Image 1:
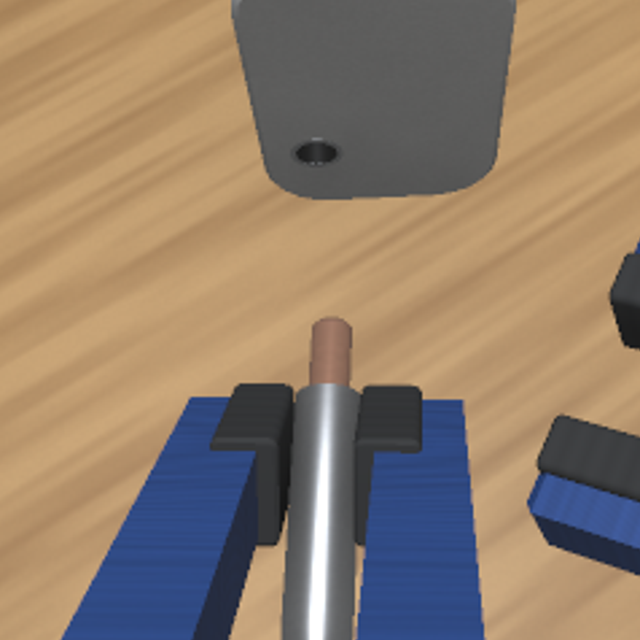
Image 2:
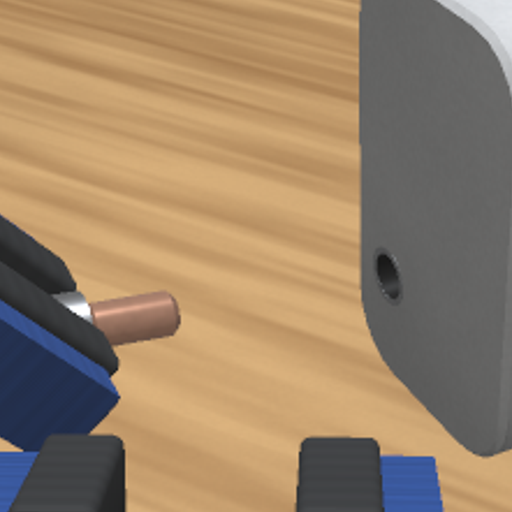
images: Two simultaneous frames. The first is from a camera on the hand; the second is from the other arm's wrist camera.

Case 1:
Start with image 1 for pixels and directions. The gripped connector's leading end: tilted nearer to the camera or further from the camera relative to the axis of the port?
Further

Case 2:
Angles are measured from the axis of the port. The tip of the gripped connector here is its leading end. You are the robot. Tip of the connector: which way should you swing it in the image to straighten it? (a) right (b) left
b

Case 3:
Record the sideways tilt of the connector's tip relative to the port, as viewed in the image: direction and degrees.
Right, 4°

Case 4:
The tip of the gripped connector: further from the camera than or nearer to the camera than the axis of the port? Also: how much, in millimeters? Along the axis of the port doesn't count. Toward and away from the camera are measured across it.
Nearer, 5.6 mm

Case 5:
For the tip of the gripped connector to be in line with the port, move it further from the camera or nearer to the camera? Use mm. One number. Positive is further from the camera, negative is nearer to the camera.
5.6

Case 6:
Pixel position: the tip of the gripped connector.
(332, 323)

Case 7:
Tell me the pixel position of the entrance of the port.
(316, 153)

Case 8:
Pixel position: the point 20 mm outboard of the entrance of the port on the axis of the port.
(320, 274)

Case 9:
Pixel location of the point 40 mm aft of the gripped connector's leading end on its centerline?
(317, 617)

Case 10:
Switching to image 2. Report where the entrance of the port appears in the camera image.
(388, 276)

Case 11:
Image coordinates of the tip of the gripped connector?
(175, 311)

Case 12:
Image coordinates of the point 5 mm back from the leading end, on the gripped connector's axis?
(134, 319)

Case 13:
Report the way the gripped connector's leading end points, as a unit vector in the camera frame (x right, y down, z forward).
[0.91, -0.18, 0.38]

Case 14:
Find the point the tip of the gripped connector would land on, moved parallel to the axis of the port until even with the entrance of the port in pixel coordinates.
(394, 246)

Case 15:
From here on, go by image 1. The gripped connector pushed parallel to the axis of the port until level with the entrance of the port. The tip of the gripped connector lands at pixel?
(325, 133)
